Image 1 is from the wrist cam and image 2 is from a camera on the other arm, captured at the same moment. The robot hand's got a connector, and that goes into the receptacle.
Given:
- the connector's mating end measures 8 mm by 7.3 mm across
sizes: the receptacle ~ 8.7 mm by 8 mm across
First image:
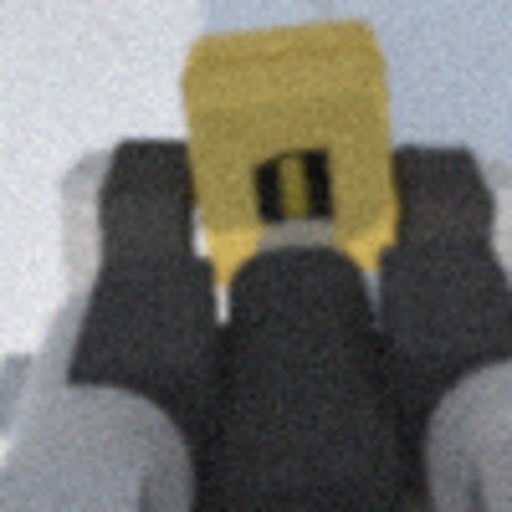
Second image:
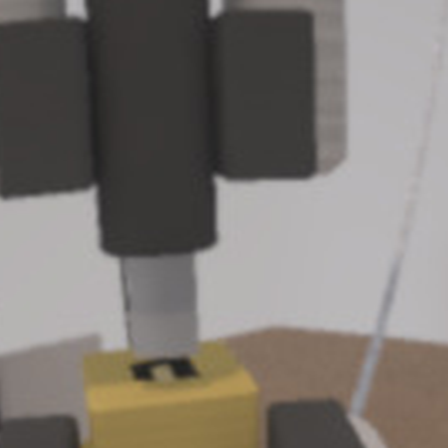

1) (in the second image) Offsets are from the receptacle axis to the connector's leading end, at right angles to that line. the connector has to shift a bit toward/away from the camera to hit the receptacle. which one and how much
away, 5.3 mm
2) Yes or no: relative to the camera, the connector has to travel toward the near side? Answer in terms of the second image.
No
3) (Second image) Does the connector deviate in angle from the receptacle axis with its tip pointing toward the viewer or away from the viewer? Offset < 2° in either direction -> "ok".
ok
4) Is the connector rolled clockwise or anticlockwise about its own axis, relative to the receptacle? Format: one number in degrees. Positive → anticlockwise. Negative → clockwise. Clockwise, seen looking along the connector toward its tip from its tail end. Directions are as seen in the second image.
-4
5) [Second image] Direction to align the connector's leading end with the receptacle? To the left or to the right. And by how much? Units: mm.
0.2 mm left
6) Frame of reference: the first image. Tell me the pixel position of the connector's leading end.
[295, 257]
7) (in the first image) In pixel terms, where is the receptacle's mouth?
[293, 191]
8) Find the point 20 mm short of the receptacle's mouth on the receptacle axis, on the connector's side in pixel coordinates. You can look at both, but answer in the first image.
[298, 275]
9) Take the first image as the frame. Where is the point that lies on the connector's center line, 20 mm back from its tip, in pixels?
[301, 355]
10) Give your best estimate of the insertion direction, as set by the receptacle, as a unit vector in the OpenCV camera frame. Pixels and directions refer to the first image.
[-0.07, -0.45, 0.89]
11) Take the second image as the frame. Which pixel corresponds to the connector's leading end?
[163, 347]
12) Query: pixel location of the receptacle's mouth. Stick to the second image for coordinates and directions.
[163, 369]
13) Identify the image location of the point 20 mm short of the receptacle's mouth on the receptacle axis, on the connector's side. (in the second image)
[153, 208]
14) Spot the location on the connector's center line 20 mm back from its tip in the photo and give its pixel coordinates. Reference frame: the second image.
[153, 174]
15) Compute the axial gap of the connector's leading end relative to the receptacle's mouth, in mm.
4.5
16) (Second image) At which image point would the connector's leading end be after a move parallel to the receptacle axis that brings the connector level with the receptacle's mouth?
[166, 384]
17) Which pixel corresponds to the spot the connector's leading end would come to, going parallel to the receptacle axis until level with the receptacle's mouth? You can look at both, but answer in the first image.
[294, 238]
